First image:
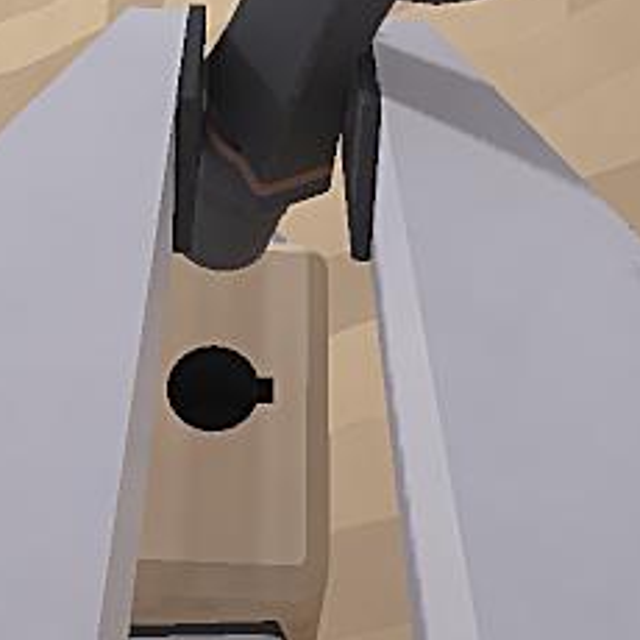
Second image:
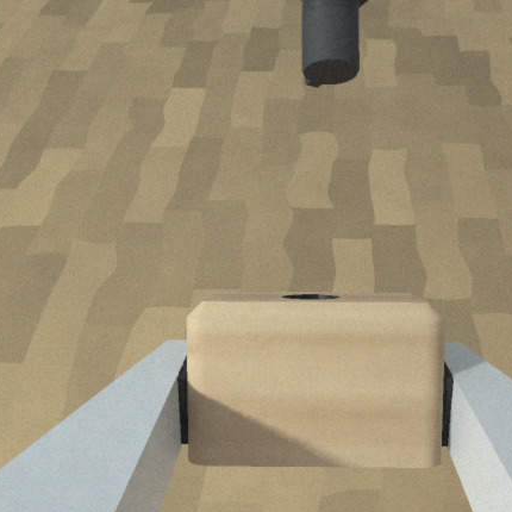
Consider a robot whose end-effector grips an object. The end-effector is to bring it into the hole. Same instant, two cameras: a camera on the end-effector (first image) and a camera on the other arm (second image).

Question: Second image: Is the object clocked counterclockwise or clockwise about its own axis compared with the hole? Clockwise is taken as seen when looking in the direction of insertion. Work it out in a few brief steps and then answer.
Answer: Across its tip, its midline runs from (306, 65) to (354, 79)
Matched to the hole, that would run from (302, 72) to (359, 72)
So it's rolled about 30° counterclockwise
Answer: counterclockwise
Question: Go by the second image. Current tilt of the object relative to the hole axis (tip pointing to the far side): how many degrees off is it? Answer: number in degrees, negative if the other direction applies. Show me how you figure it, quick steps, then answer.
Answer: If it were straight, the object would be seen about 104° from end-on
It's seen about 116° from end-on
Its tail end leans 116 - 104 = 12° to the far side, so its tip points to the near side
Answer: -12
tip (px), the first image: (217, 226)
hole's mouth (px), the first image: (213, 387)
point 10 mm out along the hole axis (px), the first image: (214, 331)
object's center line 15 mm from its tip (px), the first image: (269, 103)
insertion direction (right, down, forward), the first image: [-0.03, 0.66, 0.75]
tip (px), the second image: (330, 72)
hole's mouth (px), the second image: (310, 296)
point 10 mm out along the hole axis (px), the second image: (311, 223)
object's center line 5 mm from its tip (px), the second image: (330, 36)
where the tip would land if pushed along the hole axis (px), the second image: (328, 296)
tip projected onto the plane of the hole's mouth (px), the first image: (212, 414)
